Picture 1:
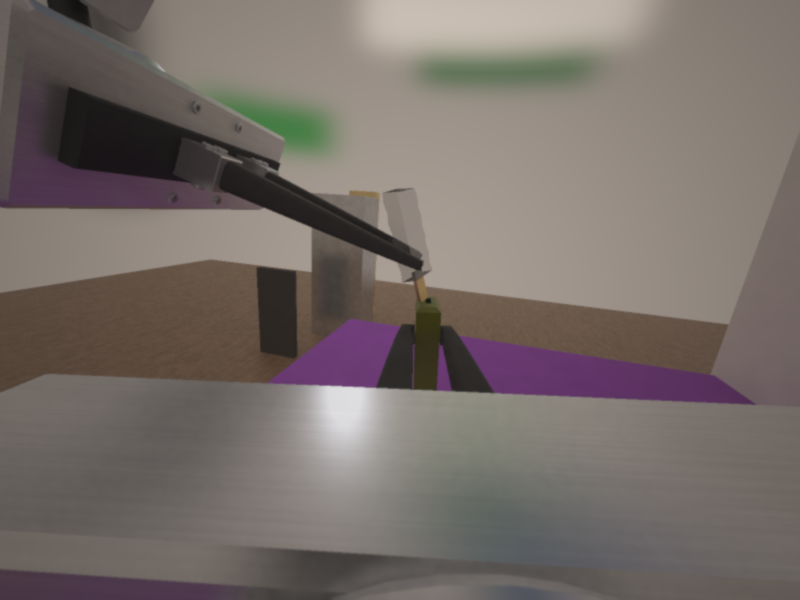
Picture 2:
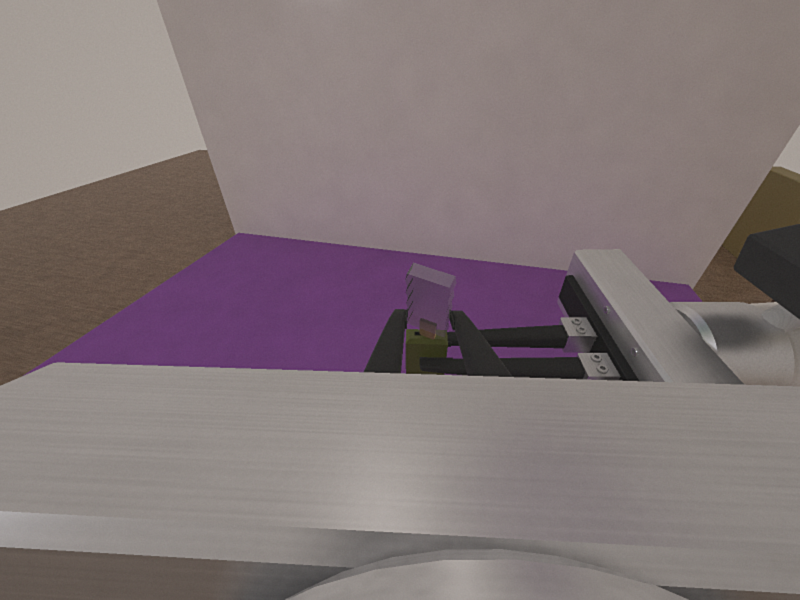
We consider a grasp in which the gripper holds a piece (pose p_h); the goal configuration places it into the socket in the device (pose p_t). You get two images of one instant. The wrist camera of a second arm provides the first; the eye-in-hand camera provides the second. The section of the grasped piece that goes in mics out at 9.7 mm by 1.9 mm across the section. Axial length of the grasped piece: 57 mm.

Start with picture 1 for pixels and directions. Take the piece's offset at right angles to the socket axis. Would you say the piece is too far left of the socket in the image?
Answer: Yes
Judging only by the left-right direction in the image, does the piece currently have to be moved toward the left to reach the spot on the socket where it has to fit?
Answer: No
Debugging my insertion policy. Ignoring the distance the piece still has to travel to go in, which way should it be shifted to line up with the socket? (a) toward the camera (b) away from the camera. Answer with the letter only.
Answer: b
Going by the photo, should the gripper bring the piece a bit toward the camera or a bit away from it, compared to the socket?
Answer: A bit away from the camera, 2.3 mm.
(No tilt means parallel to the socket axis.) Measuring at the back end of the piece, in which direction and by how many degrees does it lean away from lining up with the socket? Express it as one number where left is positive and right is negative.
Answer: +14°
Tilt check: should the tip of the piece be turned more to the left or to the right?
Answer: left
